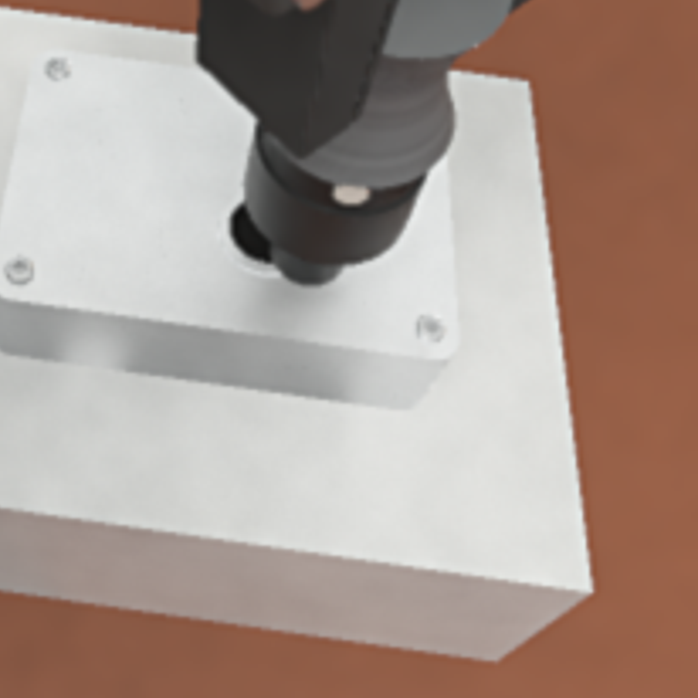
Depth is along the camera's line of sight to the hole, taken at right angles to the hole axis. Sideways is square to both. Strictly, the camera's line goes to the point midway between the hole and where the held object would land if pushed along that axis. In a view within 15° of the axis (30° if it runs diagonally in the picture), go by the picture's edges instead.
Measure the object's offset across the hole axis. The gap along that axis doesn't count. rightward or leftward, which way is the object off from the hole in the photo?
rightward

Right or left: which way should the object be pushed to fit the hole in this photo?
It should be pushed to the left.

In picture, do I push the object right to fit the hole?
No

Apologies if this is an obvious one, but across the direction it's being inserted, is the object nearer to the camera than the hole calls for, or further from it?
nearer

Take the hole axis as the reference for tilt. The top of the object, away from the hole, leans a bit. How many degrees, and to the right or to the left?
2° to the left
